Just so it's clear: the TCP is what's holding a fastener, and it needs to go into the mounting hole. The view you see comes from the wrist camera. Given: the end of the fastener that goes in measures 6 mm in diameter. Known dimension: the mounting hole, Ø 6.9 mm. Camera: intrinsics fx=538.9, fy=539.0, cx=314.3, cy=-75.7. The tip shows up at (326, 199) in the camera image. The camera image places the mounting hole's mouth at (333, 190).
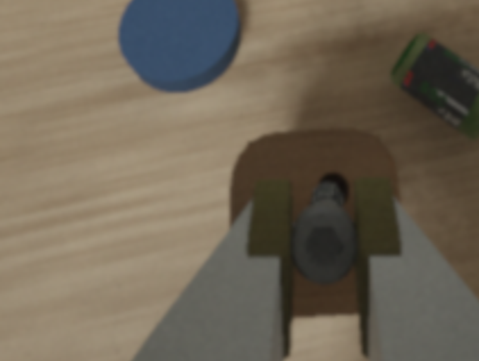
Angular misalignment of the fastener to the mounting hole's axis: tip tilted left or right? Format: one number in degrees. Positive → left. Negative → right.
-1
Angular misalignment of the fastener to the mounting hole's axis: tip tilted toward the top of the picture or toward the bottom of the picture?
up
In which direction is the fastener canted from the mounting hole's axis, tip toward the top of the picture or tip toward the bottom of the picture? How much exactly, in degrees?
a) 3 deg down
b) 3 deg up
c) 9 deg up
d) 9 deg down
c
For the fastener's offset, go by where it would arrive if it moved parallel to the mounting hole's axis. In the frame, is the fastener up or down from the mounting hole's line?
It's down from the line in the frame.
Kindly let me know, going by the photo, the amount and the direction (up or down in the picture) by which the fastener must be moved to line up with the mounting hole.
Up, 1.4 mm
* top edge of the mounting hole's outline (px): (333, 171)
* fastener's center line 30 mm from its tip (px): (324, 243)
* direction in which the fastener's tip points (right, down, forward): [0.03, 0.29, 0.96]
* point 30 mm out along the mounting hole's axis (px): (337, 193)
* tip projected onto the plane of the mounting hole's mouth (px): (326, 197)
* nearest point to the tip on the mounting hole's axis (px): (334, 191)
